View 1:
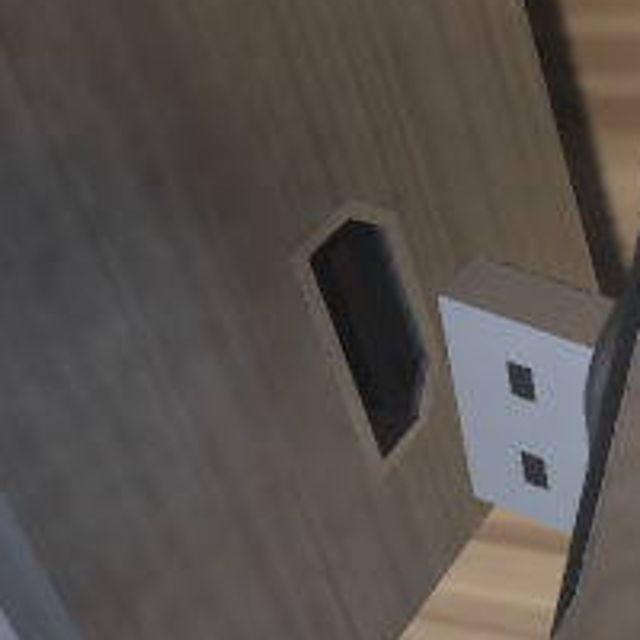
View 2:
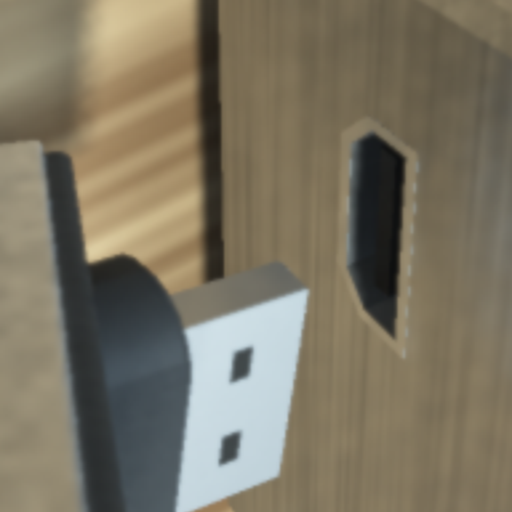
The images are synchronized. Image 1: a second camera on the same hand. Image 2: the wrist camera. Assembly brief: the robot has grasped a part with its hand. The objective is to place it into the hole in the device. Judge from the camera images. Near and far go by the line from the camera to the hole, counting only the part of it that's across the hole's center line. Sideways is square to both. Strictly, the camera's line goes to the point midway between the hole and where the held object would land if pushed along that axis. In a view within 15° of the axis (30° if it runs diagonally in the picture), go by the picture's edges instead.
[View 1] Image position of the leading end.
[481, 364]
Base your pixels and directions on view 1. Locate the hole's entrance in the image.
[377, 329]
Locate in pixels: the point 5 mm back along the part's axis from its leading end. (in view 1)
[568, 396]
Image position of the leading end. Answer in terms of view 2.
[272, 359]
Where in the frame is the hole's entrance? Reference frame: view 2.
[374, 228]
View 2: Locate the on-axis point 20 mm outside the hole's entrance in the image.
[93, 346]
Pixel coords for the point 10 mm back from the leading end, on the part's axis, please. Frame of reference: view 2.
[128, 410]
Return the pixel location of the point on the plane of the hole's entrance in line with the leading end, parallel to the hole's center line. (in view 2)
[407, 299]
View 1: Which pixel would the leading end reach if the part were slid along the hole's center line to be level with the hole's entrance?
[319, 329]
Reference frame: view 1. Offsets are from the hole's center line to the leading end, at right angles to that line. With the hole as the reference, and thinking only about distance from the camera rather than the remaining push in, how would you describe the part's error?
Closer to the camera than the target
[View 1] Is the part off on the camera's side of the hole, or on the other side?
the camera's side
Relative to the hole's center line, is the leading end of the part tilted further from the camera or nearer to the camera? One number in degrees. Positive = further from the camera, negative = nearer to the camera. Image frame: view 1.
-5
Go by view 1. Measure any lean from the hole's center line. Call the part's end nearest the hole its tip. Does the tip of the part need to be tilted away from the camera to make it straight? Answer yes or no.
yes
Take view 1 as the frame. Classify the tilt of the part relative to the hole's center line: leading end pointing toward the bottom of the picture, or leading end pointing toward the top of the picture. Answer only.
Up
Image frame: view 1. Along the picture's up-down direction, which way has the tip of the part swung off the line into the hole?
Upward
